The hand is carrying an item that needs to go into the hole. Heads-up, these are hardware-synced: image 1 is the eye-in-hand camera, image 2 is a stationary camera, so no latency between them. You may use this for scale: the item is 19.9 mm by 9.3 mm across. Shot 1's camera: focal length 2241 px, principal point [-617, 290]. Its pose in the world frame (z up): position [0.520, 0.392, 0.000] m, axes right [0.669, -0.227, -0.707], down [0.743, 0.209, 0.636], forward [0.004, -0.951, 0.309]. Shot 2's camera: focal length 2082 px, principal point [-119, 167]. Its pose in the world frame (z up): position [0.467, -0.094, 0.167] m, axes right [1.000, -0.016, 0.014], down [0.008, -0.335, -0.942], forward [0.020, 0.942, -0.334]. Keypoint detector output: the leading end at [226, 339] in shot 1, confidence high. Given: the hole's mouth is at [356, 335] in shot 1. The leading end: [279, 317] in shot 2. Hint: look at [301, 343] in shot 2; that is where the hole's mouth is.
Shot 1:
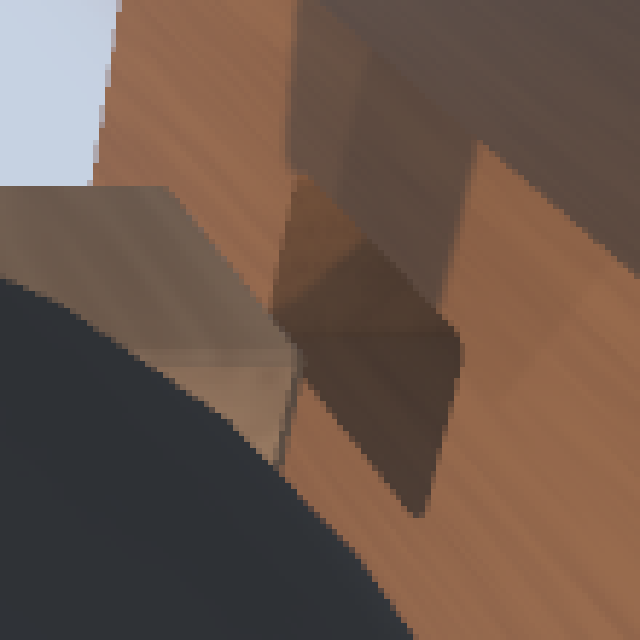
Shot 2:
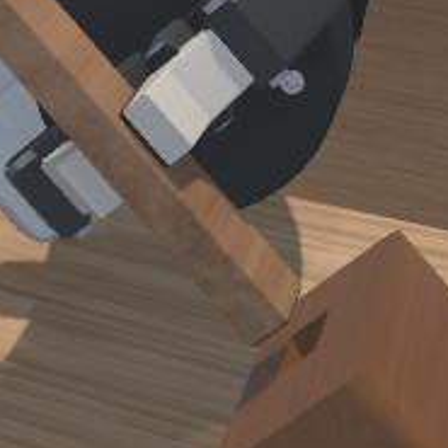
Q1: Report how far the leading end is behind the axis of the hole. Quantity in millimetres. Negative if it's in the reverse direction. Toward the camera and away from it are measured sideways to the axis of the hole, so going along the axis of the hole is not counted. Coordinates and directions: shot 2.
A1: -0.2
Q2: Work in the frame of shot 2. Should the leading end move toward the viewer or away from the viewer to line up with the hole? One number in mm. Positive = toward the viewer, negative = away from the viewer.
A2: -0.2
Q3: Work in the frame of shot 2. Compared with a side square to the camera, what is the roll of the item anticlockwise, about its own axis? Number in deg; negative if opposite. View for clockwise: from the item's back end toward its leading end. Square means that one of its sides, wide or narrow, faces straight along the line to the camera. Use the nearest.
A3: -21.1
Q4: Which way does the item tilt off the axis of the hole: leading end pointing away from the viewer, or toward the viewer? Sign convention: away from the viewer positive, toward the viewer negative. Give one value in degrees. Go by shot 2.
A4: 0.0
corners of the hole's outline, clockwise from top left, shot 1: [298, 164], [467, 342], [421, 528], [265, 329]
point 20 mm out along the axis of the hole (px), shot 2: [233, 265]
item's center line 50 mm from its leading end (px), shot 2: [108, 121]
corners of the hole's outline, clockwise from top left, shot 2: [289, 337], [329, 308], [314, 350], [272, 379]
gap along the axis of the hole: 6.7 mm
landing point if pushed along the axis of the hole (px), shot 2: [302, 343]
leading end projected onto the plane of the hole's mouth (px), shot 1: [354, 338]
